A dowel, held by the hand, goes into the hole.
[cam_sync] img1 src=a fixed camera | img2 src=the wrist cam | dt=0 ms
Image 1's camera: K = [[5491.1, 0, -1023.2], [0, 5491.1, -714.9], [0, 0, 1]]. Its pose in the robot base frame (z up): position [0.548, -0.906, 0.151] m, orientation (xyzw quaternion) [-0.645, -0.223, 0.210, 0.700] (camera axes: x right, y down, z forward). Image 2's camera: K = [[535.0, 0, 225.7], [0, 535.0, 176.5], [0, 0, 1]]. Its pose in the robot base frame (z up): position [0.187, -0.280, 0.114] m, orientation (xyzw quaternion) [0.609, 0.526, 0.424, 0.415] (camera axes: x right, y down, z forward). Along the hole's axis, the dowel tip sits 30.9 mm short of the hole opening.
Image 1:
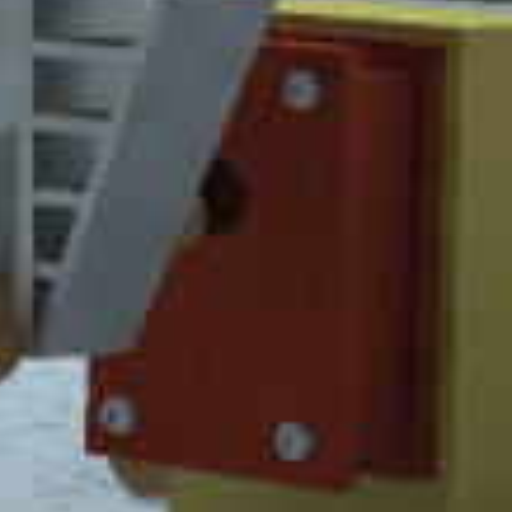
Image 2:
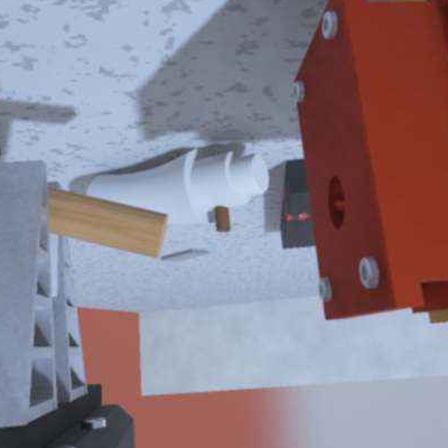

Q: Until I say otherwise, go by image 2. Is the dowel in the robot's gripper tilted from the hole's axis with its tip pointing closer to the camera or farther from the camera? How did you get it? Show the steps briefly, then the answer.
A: If it were straight, the dowel would be seen about 91° from end-on
It's seen about 96° from end-on
Its tail end leans 96 - 91 = 5° farther from the camera, so its tip points closer to the camera
Answer: closer
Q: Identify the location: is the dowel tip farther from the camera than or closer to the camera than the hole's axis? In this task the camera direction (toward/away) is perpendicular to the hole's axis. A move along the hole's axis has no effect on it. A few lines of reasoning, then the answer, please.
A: Image 2: tip at (162, 236), hole at (336, 202)
Image 1: tip at (172, 208), hole at (213, 196)
Let g be the gap along the axis, d the offset away from image 2's camera, and s the offset downward in image 2
s ≈ 4.3 mm
In image 2 it looks 33.5 mm out along the axis: 0.95 g + 0.3 d - 0.01 s = 33.5
In image 1 it looks 4.8 mm out along the axis: 0.55 g - 0.78 d - 0.31 s = 4.8
Solving: g = 30.9 mm, d = 13.9 mm
Answer: farther
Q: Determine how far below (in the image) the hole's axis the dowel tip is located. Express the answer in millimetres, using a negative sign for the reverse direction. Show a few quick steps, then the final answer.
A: Tip at (162, 236), hole at (336, 202)
Gap along the axis ≈ 30.9 mm
Pushed straight in, it lands at (316, 226)
Its miss has a component of 22.9 px down in the image
Scale that way ≈ 5.32 px/mm
Offset = 22.9 / 5.32 = 4.3 mm
Answer: 4.3
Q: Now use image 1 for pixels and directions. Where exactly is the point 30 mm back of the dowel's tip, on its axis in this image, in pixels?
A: (32, 299)
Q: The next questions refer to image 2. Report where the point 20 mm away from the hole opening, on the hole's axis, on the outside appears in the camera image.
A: (223, 208)
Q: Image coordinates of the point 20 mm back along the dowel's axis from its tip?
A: (63, 212)
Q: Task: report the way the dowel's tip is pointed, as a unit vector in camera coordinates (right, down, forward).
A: [0.97, 0.23, -0.01]
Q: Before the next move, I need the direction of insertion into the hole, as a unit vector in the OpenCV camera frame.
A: [0.99, -0.05, 0.11]
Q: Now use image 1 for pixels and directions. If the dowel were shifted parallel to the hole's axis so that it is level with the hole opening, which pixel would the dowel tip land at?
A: (316, 198)
